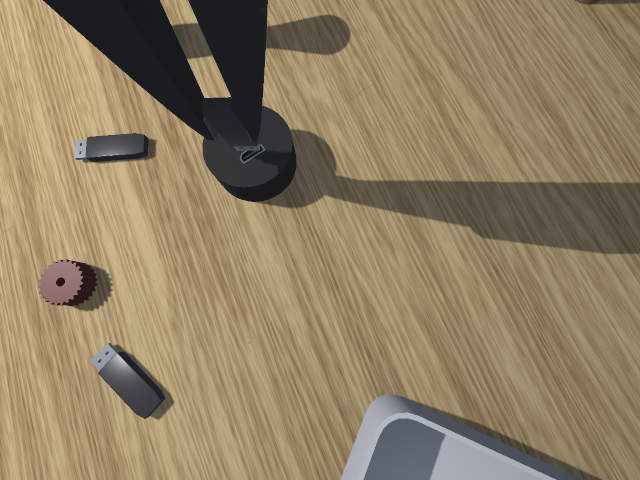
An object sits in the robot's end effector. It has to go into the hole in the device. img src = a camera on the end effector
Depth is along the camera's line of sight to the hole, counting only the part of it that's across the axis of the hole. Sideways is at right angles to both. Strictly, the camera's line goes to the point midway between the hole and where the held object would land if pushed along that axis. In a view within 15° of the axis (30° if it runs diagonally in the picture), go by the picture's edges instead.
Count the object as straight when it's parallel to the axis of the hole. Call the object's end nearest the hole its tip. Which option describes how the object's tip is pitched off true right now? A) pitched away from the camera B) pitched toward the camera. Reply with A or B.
A
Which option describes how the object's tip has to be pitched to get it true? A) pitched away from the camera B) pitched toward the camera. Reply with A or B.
B
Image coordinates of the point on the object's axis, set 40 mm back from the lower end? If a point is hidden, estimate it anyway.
(224, 114)
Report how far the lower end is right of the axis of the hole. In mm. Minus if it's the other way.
0.0
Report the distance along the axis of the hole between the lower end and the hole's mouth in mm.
7.4 mm
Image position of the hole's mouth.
(251, 152)
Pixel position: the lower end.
(248, 147)
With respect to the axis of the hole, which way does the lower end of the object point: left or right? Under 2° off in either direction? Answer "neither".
right
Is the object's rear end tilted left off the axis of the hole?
yes
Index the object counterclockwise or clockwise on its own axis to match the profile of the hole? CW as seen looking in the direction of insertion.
counterclockwise
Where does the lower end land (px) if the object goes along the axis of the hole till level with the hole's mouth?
(251, 152)
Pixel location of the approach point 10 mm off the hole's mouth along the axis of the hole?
(247, 145)
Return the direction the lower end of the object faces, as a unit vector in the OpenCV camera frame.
[0.08, 0.13, 0.99]
